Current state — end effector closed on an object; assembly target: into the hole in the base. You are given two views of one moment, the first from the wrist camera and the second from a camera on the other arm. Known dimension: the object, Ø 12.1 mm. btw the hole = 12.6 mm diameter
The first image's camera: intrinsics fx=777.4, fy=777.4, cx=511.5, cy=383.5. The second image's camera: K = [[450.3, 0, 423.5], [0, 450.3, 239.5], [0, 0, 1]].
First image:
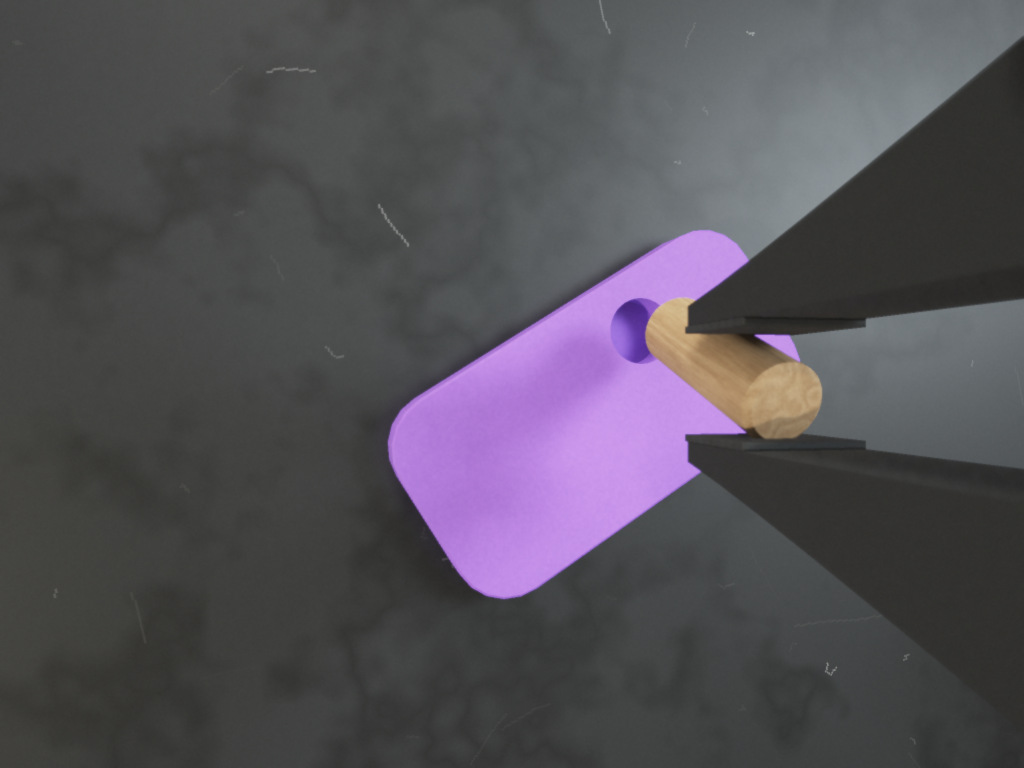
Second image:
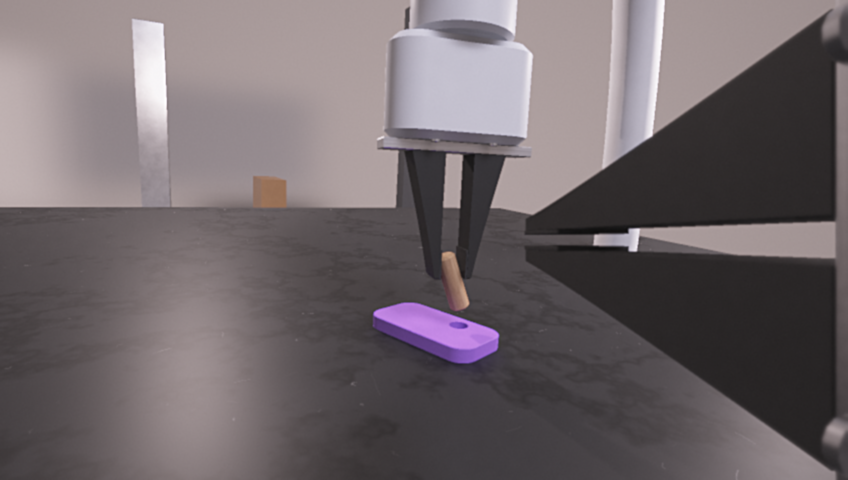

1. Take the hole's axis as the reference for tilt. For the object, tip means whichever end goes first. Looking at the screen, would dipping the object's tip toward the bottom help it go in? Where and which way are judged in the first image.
Yes
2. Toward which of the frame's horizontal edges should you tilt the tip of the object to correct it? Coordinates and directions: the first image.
Toward the bottom edge
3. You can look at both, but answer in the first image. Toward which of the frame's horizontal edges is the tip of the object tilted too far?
Toward the top edge
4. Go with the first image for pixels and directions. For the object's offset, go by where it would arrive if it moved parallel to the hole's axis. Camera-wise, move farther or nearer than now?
Nearer
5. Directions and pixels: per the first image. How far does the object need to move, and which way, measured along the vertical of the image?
1 mm toward the top
